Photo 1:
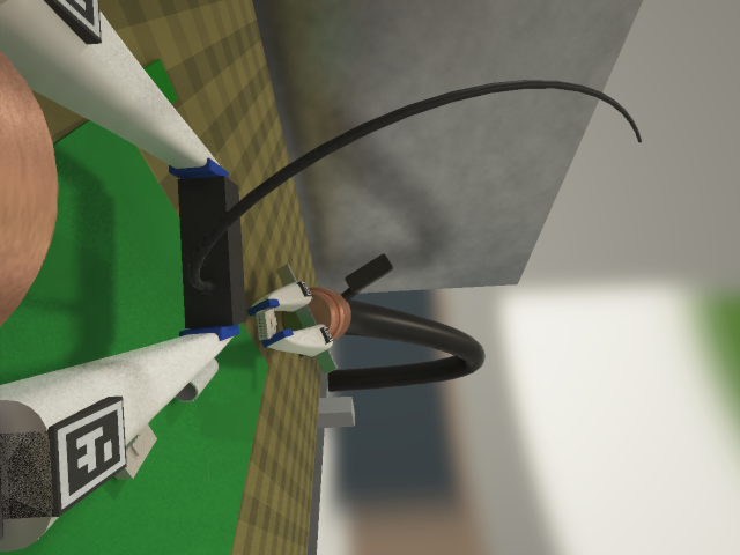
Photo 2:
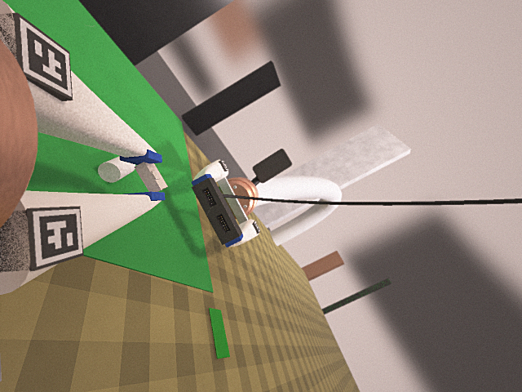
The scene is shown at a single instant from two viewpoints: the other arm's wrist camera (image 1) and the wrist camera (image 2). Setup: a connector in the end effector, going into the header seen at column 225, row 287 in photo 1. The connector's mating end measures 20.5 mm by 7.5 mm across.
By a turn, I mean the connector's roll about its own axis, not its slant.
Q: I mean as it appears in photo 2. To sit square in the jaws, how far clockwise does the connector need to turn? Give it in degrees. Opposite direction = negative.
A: 23
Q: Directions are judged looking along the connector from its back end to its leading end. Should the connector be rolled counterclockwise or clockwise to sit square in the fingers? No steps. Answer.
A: clockwise
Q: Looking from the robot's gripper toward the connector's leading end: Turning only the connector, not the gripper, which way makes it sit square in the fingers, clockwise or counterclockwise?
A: clockwise
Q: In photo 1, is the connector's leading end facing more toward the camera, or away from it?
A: toward
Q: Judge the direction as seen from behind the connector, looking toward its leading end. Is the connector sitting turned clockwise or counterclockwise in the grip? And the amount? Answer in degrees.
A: counterclockwise, 23 degrees
